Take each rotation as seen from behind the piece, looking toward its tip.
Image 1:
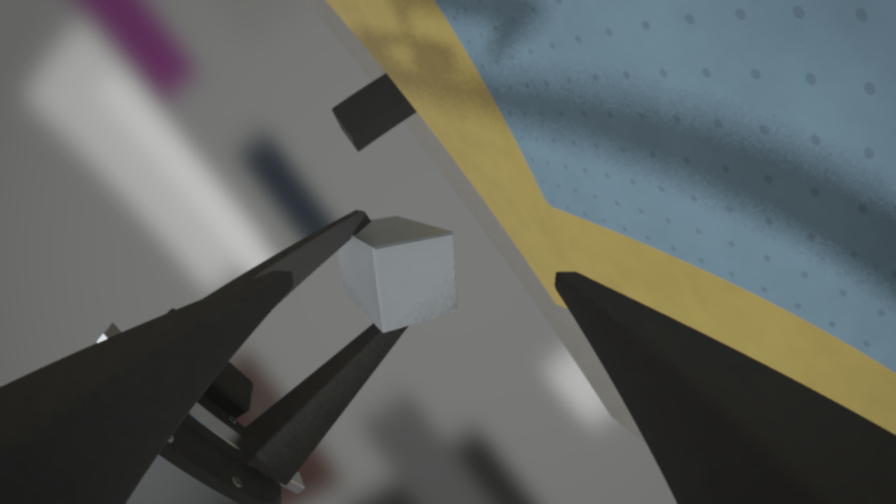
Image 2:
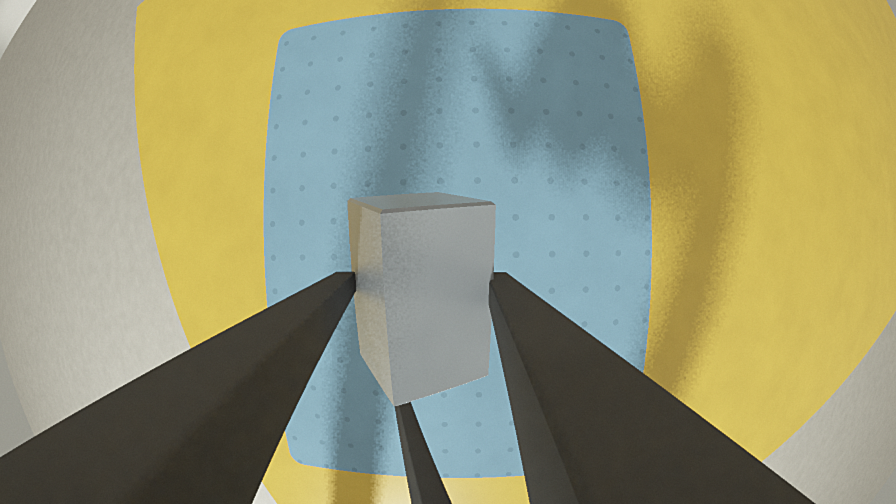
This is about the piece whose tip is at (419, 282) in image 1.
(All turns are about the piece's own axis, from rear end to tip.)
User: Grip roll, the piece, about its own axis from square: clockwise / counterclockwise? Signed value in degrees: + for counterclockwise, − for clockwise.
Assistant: 30
